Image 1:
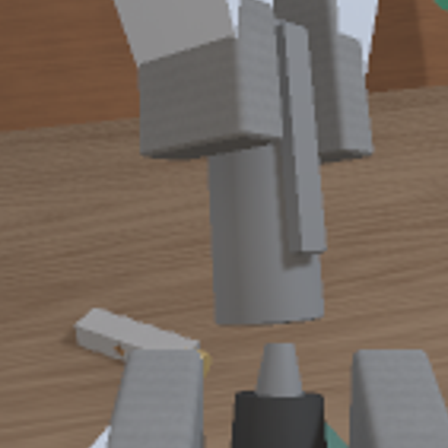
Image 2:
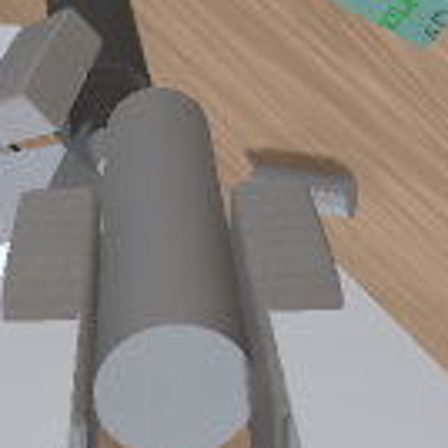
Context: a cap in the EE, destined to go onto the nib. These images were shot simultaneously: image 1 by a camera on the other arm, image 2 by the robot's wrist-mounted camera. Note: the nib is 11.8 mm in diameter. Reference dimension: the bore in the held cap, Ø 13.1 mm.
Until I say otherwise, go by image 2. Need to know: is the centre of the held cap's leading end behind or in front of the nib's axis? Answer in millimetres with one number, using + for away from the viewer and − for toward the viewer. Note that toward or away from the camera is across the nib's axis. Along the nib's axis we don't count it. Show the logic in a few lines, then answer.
Image 2: leading end at (158, 133), nib at (110, 167)
Image 1: leading end at (269, 320), nib at (279, 342)
Let g be the gap along the axis, d the offset away from image 2's camera, and s the offset to the right in image 2
s ≈ 7.8 mm
In image 2 it looks -3.4 mm out along the axis: 0.6 g + 0.8 d - 0.04 s = -3.4
In image 1 it looks 2.8 mm out along the axis: 1.0 g - 0.01 d + 0.02 s = 2.8
Solving: g = 2.6 mm, d = -5.8 mm
Answer: -5.8

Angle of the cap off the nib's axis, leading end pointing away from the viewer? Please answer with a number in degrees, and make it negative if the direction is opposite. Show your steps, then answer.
If it were straight, the cap would be seen about 35° from end-on
It's seen about 33° from end-on
Its rear end leans 35 - 33 = 2° toward the viewer, so its leading end points away from the viewer
Answer: 2

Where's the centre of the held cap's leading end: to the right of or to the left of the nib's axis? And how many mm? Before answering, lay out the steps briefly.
Leading end at (158, 133), nib at (110, 167)
Gap along the axis ≈ 2.6 mm
Pushed straight on, it lands at (155, 123)
Its miss has a component of 52.4 px to the right
Scale that way ≈ 6.7 px/mm
Offset = 52.4 / 6.7 = 7.8 mm
Answer: Right, 7.8 mm

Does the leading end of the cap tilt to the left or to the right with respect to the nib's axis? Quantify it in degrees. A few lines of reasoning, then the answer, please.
Leading end at (158, 133)
30 mm back along its center line: (168, 295)
If it were straight, that would be at (198, 298)
The difference has a component of 28.7 px to the left
At about 9.34 px/mm, that's 28.7 / 9.34 = 3.1 mm
Its rear end leans asin(3.1 / 30) = 6° that way, so its leading end points to the right
Answer: Right, 6 deg
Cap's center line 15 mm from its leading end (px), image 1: (262, 209)
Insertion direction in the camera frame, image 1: [-0.02, 0.94, -0.35]
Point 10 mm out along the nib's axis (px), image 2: (116, 213)
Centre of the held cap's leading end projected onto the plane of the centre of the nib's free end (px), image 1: (269, 340)
